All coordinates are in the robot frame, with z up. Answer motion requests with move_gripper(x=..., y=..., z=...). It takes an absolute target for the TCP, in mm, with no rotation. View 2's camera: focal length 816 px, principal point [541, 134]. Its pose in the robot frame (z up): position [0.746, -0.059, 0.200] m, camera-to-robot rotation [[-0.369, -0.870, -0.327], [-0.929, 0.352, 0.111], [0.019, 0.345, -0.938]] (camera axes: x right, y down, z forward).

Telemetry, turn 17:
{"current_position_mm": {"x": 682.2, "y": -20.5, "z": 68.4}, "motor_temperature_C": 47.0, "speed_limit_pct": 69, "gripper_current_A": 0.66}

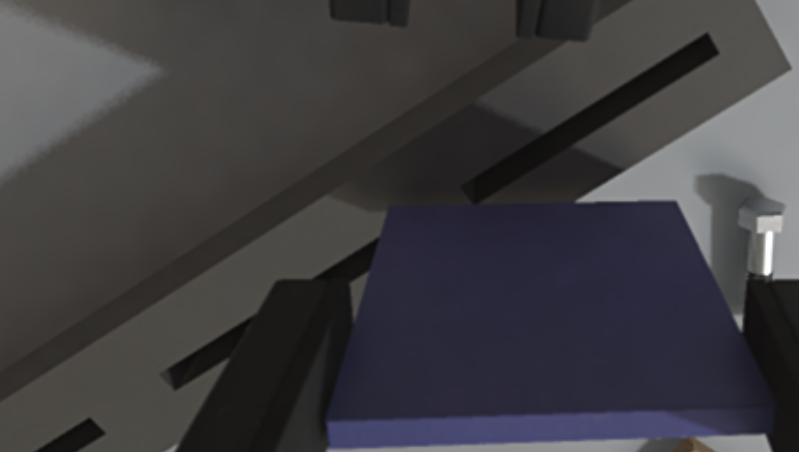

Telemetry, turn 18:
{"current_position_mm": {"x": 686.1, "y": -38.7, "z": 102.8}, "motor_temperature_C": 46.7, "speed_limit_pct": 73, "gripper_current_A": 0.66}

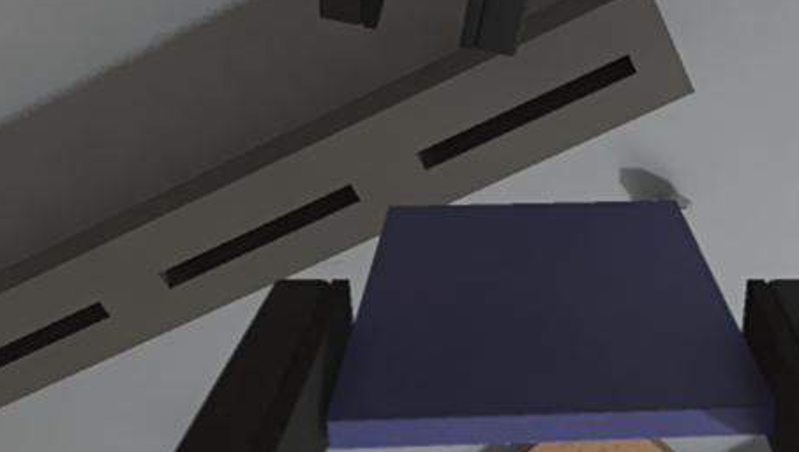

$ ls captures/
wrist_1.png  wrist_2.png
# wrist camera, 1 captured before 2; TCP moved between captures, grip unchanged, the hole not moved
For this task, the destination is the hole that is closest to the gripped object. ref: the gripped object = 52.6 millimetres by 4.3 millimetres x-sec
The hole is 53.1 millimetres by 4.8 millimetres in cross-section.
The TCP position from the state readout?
{"x": 686.1, "y": -38.7, "z": 102.8}
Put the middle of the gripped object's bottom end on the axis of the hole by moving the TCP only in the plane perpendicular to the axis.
move_gripper(x=692.8, y=-39.6, z=102.8)
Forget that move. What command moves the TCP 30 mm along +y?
move_gripper(x=686.1, y=-8.7, z=102.8)
